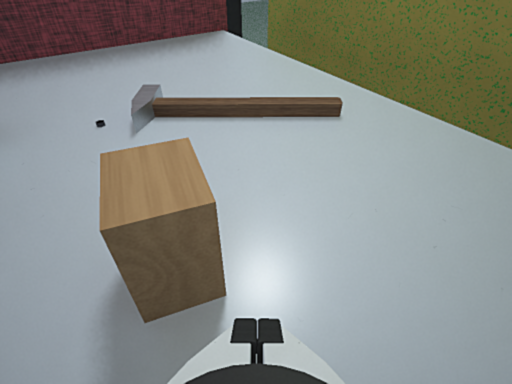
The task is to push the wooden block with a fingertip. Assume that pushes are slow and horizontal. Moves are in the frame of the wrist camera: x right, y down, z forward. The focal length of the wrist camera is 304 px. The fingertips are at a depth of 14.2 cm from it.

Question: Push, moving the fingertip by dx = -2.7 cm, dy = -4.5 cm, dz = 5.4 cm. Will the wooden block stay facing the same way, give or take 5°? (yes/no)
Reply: no

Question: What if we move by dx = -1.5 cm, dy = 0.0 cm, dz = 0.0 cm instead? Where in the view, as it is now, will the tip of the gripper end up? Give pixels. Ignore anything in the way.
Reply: [225, 339]

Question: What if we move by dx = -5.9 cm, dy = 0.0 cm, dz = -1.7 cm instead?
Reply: [113, 359]
